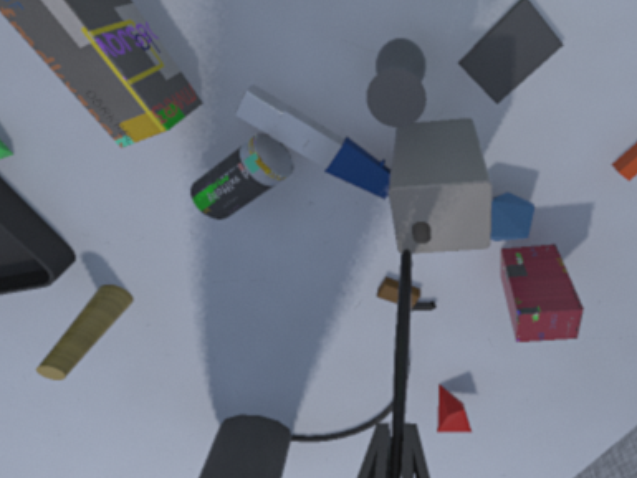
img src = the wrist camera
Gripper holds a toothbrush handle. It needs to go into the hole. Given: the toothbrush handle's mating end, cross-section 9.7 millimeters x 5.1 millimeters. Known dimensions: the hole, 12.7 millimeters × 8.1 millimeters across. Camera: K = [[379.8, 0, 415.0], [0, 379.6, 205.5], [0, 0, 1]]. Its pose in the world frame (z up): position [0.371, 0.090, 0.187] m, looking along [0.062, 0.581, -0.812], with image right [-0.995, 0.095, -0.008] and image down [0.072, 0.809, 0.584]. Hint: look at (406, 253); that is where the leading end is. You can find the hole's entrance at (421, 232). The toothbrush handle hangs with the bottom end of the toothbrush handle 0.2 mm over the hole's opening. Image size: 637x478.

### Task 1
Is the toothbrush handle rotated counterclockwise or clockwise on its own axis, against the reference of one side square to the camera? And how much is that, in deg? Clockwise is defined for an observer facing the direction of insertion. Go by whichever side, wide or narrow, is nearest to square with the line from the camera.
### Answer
counterclockwise, 4 degrees
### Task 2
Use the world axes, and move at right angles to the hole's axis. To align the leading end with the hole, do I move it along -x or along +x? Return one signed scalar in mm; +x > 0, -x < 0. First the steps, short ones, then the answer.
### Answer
Move right ≈ 6.2 mm, along [-0.99, 0.11, 0.00]
Move farther from the camera ≈ -12.1 mm, along [0.11, 0.99, 0.00]
x: 6.2 × -0.99 + -12.1 × 0.11 = -7.5 mm
So: -7.5
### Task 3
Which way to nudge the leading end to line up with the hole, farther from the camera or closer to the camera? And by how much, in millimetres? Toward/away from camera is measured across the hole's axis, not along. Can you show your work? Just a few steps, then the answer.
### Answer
Leading end at (406, 253), hole at (421, 232)
Gap along the axis ≈ 0.2 mm
Pushed straight in, it lands at (406, 253)
Its miss has a component of 20.9 px farther from the camera
Scale that way ≈ 1.73 px/mm
Offset = 20.9 / 1.73 = 12.1 mm
So: closer, 12.1 mm
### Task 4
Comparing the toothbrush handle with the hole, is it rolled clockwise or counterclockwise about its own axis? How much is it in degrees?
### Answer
clockwise, 5 degrees
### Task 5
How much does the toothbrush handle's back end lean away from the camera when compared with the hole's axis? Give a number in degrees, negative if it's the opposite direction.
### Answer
0
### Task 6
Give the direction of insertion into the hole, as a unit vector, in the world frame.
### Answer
[0.00, 0.00, -1.00]
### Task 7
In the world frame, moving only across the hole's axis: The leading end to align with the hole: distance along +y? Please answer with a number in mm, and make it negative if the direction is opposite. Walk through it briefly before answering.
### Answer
Move right ≈ 6.2 mm, along [-0.99, 0.11, 0.00]
Move farther from the camera ≈ -12.1 mm, along [0.11, 0.99, 0.00]
y: 6.2 × 0.11 + -12.1 × 0.99 = -11.3 mm
So: -11.3
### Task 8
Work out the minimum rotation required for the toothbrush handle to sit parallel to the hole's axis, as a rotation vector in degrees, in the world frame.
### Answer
[0, 0, 0]
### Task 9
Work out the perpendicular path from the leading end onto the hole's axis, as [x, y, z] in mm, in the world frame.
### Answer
[-7.5, -11.3, 0.0]
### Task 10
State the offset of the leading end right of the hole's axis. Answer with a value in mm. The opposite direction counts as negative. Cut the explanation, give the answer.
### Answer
-6.2
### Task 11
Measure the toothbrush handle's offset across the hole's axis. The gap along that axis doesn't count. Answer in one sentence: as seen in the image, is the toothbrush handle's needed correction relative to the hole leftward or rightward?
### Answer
Its needed correction is rightward.
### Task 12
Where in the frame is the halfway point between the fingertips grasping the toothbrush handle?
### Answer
(397, 436)
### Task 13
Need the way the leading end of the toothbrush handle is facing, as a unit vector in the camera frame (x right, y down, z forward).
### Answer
[0.02, -0.58, 0.81]
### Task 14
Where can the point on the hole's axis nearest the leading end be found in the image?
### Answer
(421, 233)
